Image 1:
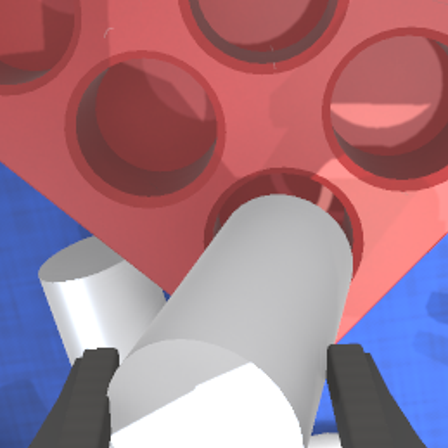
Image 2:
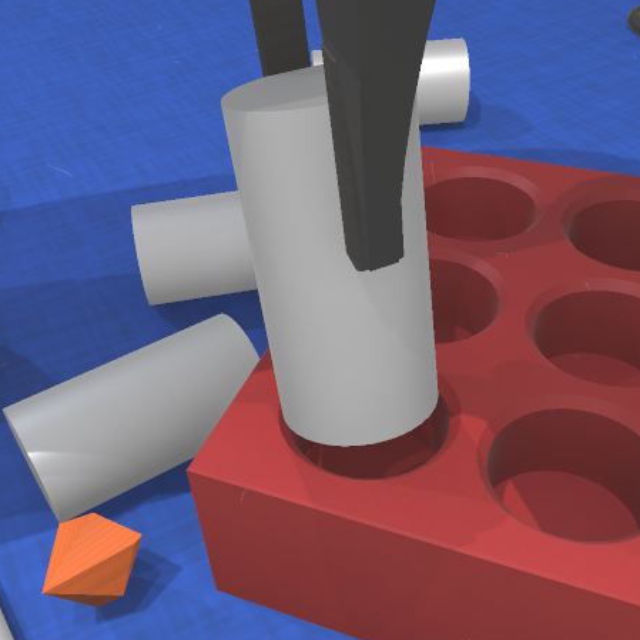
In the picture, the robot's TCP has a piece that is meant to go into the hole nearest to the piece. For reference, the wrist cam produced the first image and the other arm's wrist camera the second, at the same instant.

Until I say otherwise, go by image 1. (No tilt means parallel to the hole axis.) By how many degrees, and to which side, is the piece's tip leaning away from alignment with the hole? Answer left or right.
14 degrees, right
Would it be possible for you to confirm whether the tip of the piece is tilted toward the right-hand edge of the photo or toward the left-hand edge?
It is tilted toward the right-hand edge.
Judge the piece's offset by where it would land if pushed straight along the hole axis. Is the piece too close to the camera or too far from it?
Too far
